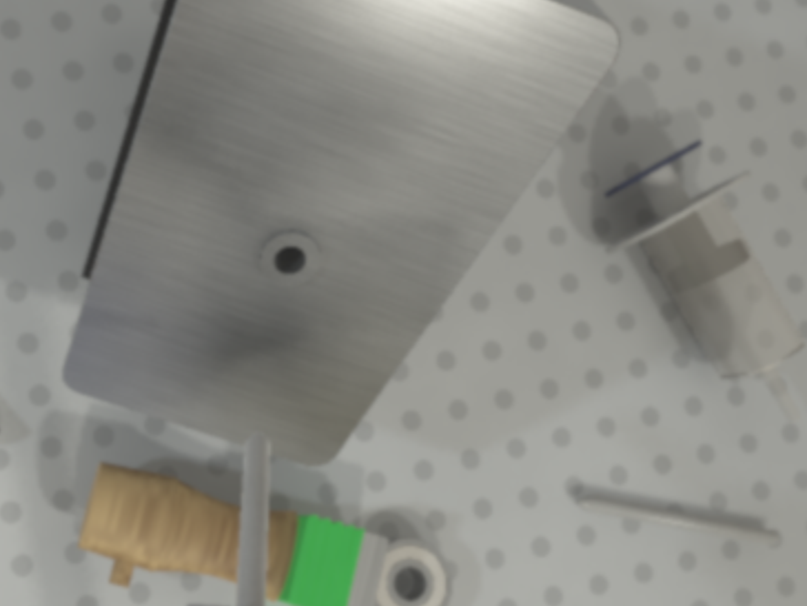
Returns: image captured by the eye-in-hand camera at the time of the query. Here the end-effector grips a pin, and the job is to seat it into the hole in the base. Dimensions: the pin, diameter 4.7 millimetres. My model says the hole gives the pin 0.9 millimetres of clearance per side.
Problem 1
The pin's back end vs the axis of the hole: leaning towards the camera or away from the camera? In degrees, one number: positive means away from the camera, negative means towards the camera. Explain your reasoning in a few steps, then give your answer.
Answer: Tip at (258,434)
30 mm back along its center line: (252,556)
If it were straight, that would be at (253,556)
The difference has a component of 0.0 px towards the camera
At about 3.84 px/mm, that's 0.0 / 3.84 = 0.0 mm
Its back end leans asin(0.0 / 30) = 0° that way
Answer: 0
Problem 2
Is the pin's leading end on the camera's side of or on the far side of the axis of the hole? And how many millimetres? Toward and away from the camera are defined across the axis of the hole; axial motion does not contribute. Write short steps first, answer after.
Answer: Tip at (258,434), hole at (289,260)
Gap along the axis ≈ 28.9 mm
Pushed straight in, it lands at (261,345)
Its miss has a component of 84.0 px away from the camera
Scale that way ≈ 4.09 px/mm
Offset = 84.0 / 4.09 = 20.5 mm
Answer: far side, 20.5 mm
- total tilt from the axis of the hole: 0°
